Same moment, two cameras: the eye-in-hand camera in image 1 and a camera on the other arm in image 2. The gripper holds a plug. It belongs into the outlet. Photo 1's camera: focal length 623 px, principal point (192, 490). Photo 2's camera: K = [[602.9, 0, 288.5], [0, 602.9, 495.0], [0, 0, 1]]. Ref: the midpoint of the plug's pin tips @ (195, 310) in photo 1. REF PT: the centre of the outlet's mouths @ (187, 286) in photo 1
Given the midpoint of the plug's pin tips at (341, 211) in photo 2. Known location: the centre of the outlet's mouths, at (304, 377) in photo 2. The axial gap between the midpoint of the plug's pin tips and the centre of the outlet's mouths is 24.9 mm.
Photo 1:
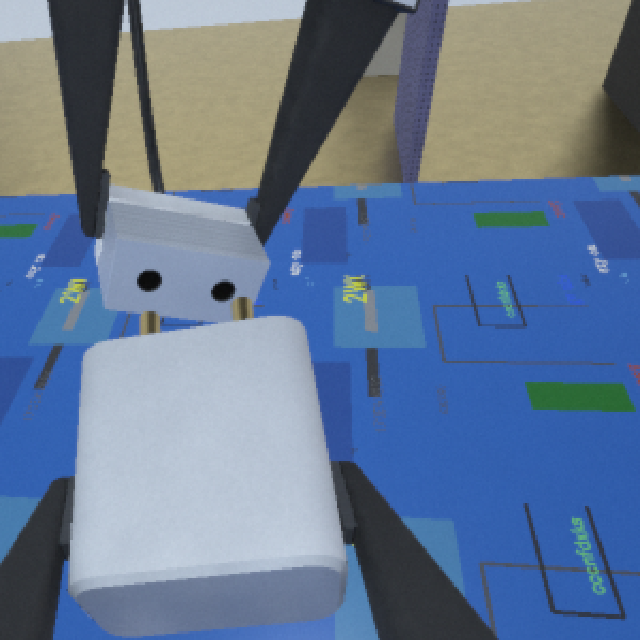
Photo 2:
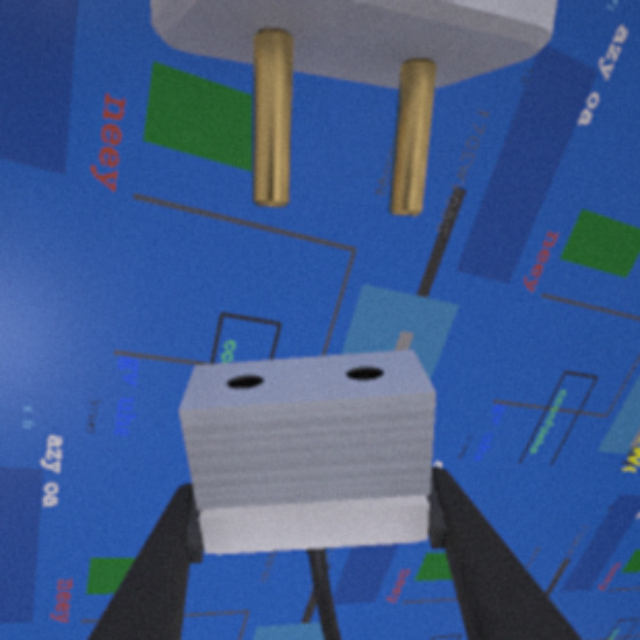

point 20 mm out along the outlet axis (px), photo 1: (203, 337)
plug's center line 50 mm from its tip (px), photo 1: (207, 528)
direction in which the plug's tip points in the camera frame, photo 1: [-0.04, -0.86, 0.50]
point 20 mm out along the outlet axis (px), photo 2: (296, 243)
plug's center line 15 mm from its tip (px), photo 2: (349, 65)
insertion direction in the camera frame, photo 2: [0.07, 0.84, 0.53]
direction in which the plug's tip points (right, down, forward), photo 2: [-0.03, 0.93, 0.38]
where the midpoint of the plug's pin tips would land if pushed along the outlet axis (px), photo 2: (346, 399)
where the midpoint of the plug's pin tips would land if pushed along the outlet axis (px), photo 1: (174, 245)
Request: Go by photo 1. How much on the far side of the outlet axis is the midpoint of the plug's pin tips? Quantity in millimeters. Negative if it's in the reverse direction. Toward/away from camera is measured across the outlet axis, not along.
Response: -11.3
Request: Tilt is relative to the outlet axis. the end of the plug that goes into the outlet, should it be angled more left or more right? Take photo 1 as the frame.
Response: left
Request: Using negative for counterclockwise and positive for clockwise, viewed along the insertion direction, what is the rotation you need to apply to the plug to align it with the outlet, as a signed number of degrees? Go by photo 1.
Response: +26°
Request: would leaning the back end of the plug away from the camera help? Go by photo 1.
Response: no
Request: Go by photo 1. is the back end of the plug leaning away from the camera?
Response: yes
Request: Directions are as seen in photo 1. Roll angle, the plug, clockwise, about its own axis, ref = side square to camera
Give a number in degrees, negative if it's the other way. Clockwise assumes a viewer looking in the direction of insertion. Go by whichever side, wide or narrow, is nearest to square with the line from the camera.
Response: -7
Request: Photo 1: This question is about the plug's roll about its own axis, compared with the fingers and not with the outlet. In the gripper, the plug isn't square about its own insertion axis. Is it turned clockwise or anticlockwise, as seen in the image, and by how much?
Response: anticlockwise, 7°
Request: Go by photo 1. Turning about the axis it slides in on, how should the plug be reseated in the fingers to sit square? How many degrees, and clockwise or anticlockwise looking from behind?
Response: 7 degrees clockwise
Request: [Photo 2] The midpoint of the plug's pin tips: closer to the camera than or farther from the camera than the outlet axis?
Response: closer
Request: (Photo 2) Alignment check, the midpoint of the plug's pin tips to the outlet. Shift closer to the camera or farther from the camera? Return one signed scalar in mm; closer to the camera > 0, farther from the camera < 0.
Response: -9.6
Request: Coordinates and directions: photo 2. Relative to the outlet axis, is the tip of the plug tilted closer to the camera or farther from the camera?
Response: closer
